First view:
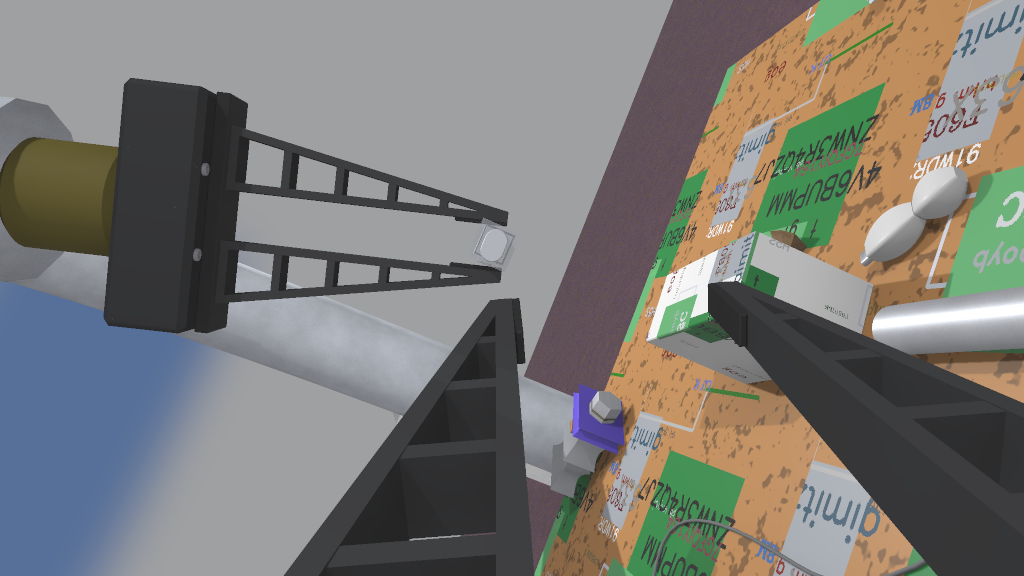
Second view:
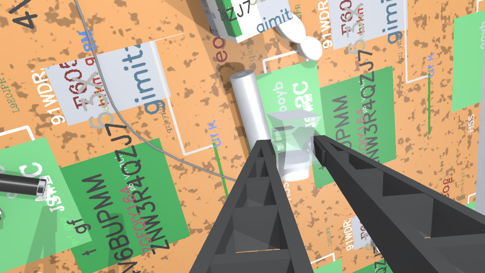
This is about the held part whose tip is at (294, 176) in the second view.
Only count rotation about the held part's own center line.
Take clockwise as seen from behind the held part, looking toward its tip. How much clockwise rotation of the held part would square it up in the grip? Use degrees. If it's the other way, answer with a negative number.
16.9
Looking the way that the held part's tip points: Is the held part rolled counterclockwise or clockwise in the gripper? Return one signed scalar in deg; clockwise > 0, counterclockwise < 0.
-16.9
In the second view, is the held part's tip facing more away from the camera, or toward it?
away
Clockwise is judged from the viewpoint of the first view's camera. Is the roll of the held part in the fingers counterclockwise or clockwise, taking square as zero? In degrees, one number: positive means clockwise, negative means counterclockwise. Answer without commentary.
16.9
